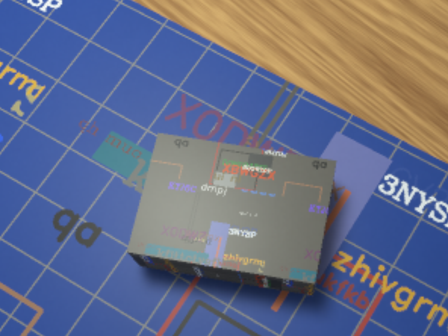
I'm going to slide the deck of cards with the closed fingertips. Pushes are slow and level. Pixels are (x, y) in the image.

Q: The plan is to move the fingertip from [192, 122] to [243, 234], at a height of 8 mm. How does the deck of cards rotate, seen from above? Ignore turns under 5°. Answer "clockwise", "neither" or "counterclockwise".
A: counterclockwise
